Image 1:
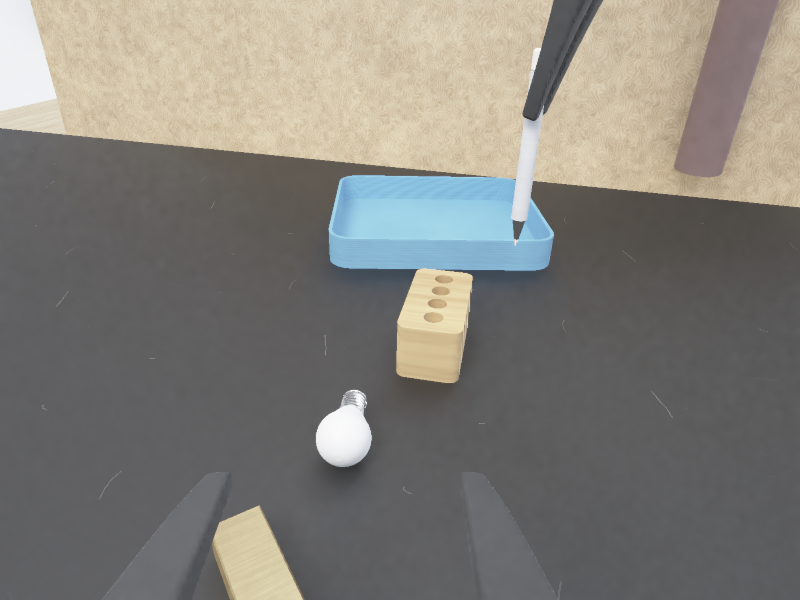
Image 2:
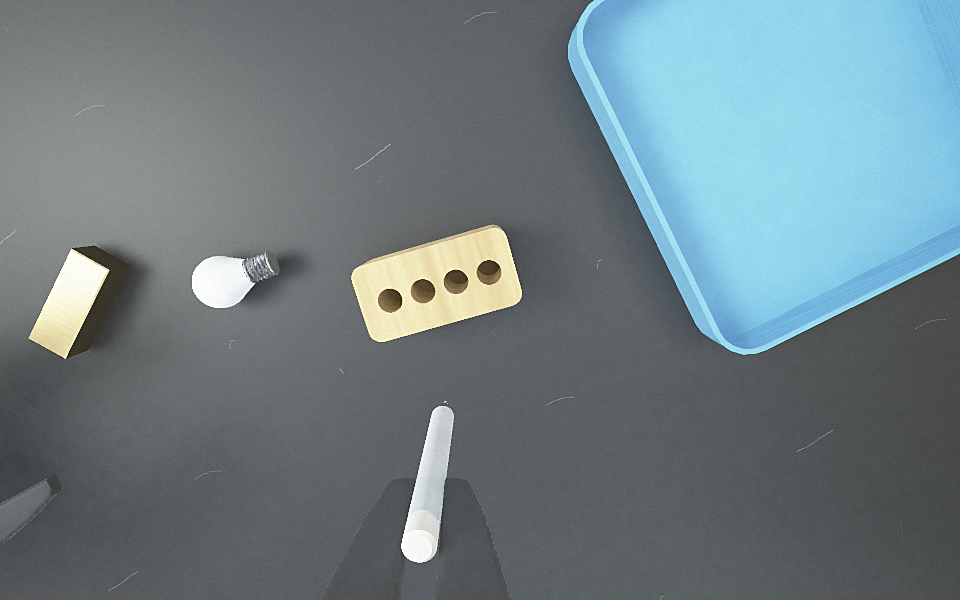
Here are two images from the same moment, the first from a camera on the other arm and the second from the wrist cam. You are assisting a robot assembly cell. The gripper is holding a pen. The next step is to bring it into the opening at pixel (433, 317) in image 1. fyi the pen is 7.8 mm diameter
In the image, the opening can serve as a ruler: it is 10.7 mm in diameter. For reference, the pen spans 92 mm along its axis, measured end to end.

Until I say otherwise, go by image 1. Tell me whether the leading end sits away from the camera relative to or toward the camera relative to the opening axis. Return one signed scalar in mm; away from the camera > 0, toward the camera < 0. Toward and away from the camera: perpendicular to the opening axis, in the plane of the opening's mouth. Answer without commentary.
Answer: 15.0
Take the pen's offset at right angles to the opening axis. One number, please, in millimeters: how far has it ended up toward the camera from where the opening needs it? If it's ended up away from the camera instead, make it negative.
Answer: -15.0 mm
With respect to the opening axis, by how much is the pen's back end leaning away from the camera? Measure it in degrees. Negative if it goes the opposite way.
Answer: 0.0
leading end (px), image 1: (515, 245)
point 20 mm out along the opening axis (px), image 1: (435, 284)
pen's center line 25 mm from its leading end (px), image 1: (521, 198)
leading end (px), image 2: (445, 401)
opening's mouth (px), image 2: (390, 300)
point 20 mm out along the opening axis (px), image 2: (382, 309)
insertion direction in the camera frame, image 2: [0.00, -0.17, 0.98]
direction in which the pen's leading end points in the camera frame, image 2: [0.00, -0.17, 0.98]
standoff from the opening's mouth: 38.6 mm
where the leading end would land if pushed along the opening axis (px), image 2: (450, 371)
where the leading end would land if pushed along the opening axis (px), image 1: (506, 310)
